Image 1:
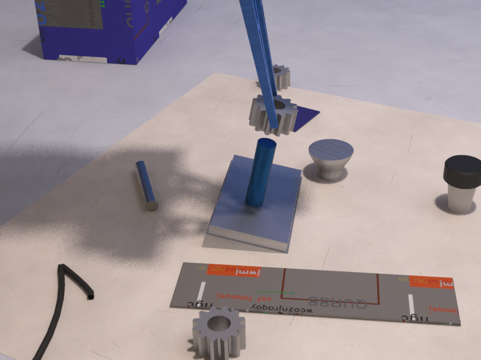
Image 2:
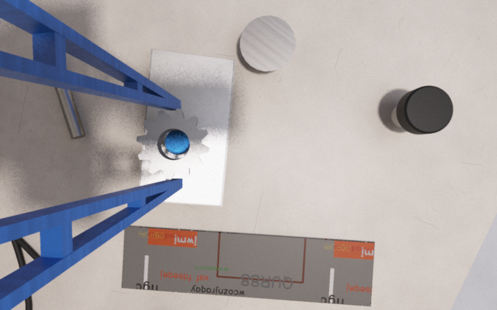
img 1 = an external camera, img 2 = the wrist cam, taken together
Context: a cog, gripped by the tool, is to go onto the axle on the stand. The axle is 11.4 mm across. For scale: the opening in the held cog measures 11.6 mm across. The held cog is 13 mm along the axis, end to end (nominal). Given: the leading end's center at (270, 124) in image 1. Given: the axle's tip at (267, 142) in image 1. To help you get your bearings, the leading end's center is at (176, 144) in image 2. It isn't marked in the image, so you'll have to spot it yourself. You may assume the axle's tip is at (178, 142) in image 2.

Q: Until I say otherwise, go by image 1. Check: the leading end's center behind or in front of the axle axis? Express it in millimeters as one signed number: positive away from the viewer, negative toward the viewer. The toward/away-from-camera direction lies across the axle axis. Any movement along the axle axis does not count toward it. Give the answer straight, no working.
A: -1.1
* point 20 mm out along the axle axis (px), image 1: (273, 112)
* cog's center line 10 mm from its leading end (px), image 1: (274, 109)
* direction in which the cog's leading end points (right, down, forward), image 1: [-0.17, 0.83, 0.53]
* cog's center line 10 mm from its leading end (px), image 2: (174, 144)
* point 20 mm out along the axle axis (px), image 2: (175, 141)
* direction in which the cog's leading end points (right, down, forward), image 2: [-0.15, -0.03, 0.99]
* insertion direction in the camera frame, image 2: [-0.15, -0.03, 0.99]
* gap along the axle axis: 12.6 mm
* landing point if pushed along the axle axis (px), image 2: (177, 144)
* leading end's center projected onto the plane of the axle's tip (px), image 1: (266, 143)
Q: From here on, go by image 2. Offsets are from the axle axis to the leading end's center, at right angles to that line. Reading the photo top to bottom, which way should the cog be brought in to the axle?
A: Toward the top
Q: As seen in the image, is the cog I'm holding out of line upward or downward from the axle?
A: downward
